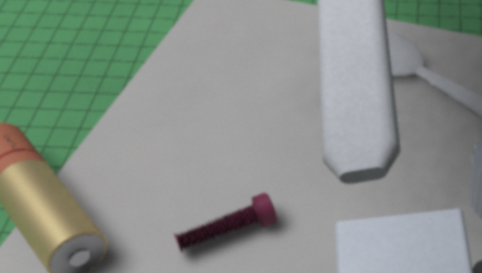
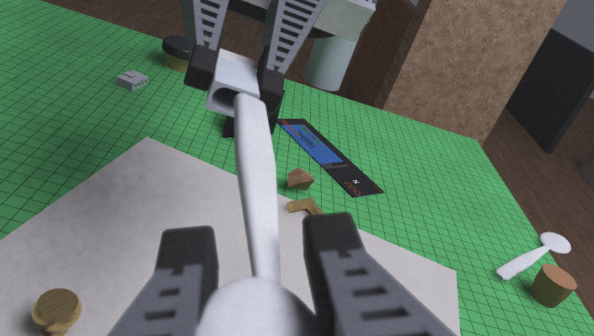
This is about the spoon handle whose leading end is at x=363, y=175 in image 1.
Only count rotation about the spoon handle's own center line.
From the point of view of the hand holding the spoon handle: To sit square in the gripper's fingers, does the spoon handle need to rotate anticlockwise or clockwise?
anticlockwise

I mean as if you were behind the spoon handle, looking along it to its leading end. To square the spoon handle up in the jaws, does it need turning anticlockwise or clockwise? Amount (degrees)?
anticlockwise, 30°

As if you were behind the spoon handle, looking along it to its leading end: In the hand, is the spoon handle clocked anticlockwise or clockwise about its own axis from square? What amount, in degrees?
clockwise, 30°

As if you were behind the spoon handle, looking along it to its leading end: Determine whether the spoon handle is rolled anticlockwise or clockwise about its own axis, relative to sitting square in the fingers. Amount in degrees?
clockwise, 30°
